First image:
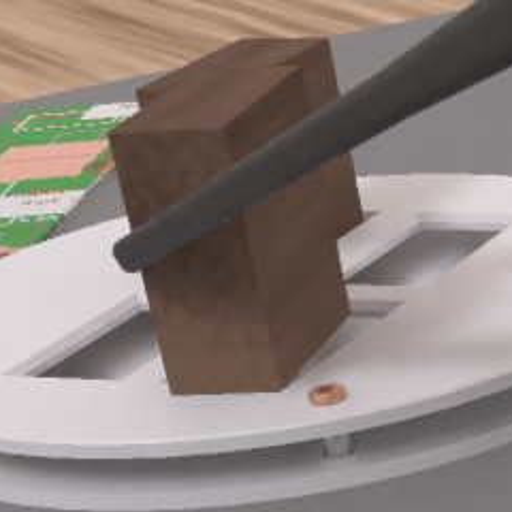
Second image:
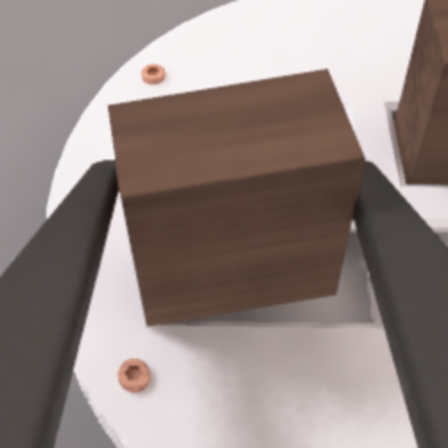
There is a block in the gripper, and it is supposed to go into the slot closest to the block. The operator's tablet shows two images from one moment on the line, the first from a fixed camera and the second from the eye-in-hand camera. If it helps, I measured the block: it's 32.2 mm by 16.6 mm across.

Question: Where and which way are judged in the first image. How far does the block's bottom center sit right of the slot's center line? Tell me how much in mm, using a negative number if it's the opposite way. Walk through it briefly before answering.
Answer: Bottom at (264, 354), slot at (286, 340)
Gap along the axis ≈ 0.2 mm
Pushed straight in, it lands at (264, 355)
Its miss has a component of 24.7 px left
Scale that way ≈ 6.86 px/mm
Offset = 24.7 / 6.86 = 3.6 mm
So: -3.6

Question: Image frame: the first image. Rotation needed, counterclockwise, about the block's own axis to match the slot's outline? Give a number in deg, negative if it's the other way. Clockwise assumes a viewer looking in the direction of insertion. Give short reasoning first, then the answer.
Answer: Across its bottom, its midline runs from (211, 356) to (317, 352)
Matched to the slot, that would run from (215, 352) to (313, 356)
So it's rolled about 11° counterclockwise
So: -11

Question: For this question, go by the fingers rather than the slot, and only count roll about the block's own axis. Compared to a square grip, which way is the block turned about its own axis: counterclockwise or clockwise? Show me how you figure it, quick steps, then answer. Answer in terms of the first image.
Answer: Across its bottom, its midline runs from (211, 356) to (317, 352)
Square in the fingers, that would run from (216, 352) to (313, 356)
So it's rolled about 12° counterclockwise
So: counterclockwise

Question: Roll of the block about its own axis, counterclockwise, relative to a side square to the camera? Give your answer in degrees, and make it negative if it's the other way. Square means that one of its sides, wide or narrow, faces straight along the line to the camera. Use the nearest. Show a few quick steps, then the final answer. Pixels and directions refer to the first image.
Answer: Across its bottom, its midline runs from (211, 356) to (317, 352)
Square to the camera, that would run from (207, 364) to (320, 344)
So it's rolled about 23° clockwise
So: -23

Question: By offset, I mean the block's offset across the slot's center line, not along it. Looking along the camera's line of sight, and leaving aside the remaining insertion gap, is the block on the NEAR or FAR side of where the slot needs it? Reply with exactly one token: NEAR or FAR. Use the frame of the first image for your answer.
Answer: NEAR

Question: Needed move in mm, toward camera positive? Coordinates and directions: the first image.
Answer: -5.1 mm
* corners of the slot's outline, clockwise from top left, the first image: (172, 379), (290, 300), (394, 303), (282, 384)
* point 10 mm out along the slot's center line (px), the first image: (272, 276)
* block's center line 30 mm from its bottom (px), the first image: (219, 154)
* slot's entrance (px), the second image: (267, 269)
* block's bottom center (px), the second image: (230, 268)
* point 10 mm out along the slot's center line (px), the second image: (269, 239)
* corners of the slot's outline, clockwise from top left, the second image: (170, 224), (361, 224), (375, 320), (167, 317)
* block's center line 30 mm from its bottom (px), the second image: (230, 164)
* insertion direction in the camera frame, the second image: [0.10, 0.64, 0.76]
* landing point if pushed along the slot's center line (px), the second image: (230, 268)
